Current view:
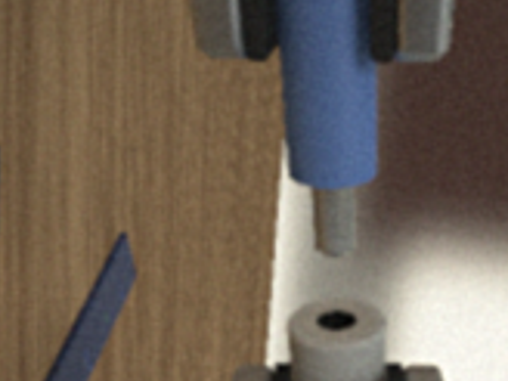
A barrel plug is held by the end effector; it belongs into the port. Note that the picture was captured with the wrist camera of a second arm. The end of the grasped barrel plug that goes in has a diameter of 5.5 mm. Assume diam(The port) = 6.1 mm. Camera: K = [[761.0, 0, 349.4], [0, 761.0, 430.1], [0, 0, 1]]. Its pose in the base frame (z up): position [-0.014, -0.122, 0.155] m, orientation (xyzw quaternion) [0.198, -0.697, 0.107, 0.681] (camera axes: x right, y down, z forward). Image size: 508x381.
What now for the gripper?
It's lined up and straight, so push it straight in.
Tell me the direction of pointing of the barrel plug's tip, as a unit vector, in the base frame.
[-0.90, 0.44, 0.08]
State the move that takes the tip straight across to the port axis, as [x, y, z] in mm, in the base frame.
[0.1, 0.1, 0.0]
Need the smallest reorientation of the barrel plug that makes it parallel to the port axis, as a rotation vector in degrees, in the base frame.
[0, 0, 0]
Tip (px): [334, 251]
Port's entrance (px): [336, 320]
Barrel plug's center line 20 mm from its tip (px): [329, 98]
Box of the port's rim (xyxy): [315, 310, 357, 331]
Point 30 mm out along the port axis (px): [329, 106]
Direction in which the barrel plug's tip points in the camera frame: [0.02, 0.78, 0.62]
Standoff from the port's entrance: 10.9 mm
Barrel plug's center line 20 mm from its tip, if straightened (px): [329, 98]
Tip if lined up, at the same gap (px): [334, 251]
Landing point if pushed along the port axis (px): [336, 320]
